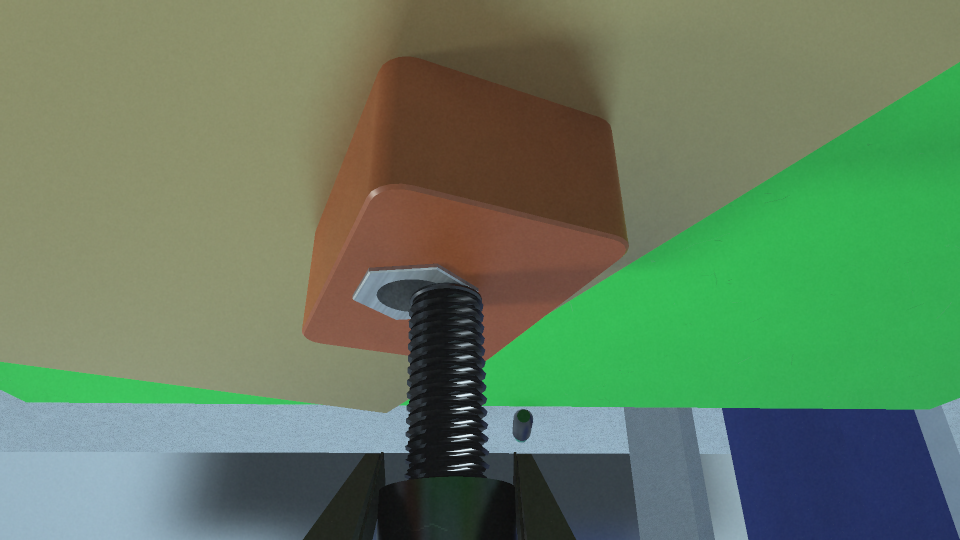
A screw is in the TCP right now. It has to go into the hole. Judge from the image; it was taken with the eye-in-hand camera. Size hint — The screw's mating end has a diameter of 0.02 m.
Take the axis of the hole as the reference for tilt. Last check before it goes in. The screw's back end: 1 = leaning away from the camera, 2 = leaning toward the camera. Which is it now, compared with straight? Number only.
2

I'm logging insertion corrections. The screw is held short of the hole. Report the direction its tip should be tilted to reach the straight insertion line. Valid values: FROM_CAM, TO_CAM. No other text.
TO_CAM

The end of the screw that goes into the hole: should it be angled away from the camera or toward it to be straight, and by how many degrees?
Toward the camera, 2°

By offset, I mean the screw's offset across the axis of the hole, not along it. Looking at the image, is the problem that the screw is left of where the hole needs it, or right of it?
It's right of it.

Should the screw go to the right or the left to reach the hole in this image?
The left

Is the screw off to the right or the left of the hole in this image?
The right
